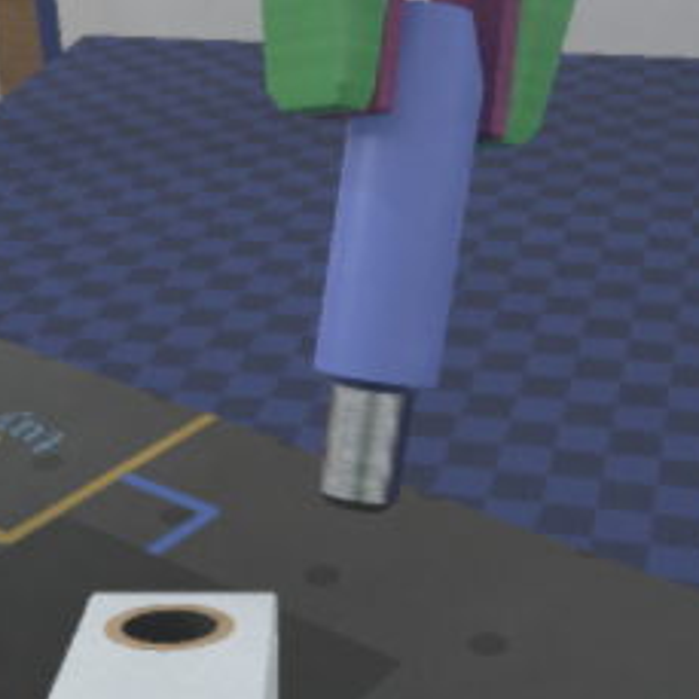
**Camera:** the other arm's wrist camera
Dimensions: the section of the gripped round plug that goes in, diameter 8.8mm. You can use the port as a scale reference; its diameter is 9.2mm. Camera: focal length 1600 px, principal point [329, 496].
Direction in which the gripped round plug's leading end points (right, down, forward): [-0.14, 0.98, 0.16]

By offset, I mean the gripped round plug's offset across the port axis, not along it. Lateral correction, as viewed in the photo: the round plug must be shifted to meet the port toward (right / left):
Left

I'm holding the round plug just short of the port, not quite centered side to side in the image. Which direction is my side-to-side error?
Rightward.
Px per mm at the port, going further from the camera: 3.8
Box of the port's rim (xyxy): [120, 609, 218, 644]

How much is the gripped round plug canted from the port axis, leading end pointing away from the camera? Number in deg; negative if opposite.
-6
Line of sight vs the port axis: 69°

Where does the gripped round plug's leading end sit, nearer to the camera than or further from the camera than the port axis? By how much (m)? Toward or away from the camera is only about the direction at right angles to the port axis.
0.022 m further
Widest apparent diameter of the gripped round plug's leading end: 57 px
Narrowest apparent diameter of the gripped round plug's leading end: 9 px
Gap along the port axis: 0.005 m
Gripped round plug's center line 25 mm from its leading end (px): [391, 271]
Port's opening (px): [169, 626]
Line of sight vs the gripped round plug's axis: 81°
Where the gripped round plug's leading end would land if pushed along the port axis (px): [355, 550]
